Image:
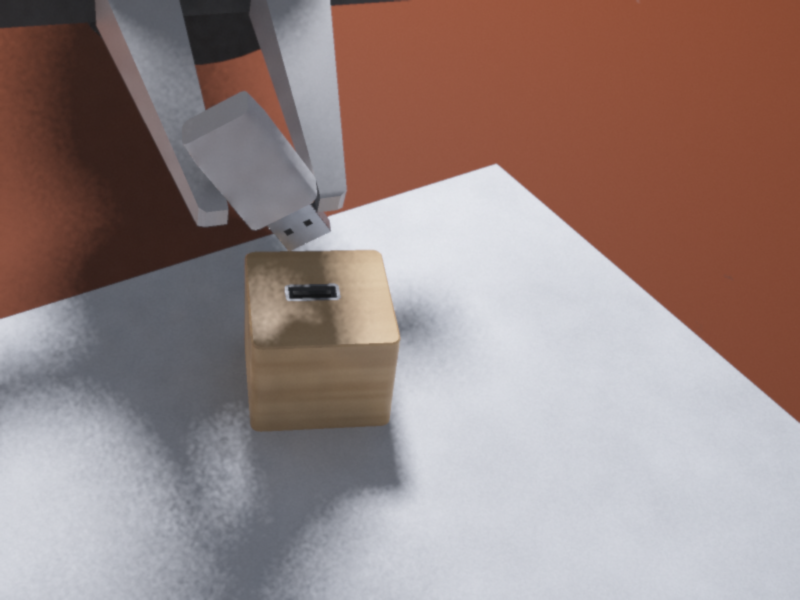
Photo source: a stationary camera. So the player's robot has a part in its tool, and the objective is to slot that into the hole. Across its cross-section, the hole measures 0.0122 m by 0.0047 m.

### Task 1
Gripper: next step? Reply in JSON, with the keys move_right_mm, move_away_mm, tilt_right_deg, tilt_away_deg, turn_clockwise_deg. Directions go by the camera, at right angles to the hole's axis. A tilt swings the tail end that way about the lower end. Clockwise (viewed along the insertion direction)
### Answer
{"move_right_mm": 1.5, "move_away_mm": -0.4, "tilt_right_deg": 32, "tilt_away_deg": 7, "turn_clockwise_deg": -2}
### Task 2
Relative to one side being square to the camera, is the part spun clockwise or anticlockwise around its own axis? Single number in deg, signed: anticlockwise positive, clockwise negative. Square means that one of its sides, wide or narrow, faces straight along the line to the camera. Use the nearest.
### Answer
-21
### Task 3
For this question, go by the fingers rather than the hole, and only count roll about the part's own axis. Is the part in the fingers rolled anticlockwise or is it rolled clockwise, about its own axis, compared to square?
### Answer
clockwise
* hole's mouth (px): (312, 292)
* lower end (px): (309, 236)
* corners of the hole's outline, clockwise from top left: (287, 286), (335, 285), (337, 297), (289, 299)
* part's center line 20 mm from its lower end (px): (266, 181)
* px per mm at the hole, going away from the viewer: 2.6
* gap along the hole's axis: 0.018 m
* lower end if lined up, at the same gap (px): (315, 237)
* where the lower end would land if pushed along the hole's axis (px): (306, 291)
